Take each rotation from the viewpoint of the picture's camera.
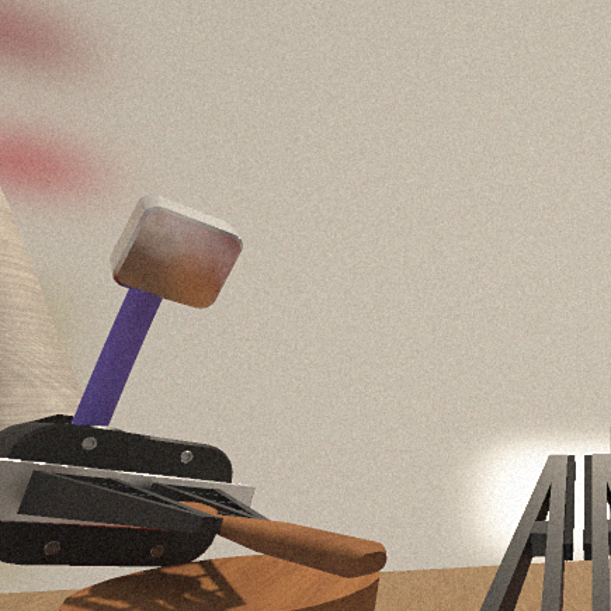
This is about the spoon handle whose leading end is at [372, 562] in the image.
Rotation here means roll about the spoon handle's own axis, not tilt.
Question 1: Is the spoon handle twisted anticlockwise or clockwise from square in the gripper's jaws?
anticlockwise
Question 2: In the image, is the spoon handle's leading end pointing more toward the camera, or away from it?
toward
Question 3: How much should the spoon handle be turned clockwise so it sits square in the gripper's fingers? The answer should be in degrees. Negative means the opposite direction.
10.9
